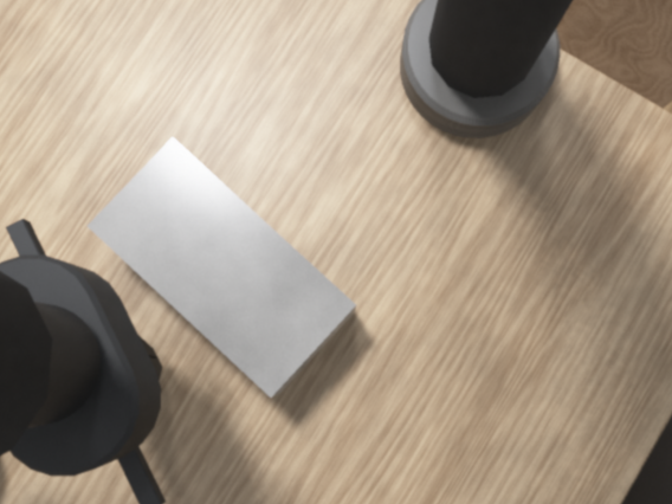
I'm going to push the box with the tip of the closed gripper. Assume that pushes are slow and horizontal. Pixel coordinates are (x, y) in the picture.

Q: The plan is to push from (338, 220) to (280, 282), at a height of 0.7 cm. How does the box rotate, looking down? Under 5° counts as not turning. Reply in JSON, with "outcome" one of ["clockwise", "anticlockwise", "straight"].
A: {"outcome": "clockwise"}
